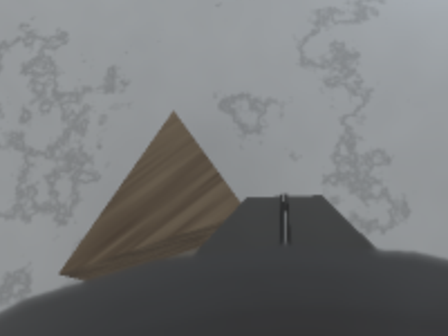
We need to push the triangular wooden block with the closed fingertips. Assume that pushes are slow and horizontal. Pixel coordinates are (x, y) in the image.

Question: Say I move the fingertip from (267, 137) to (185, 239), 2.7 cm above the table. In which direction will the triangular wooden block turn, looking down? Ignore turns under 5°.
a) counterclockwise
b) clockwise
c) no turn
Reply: b
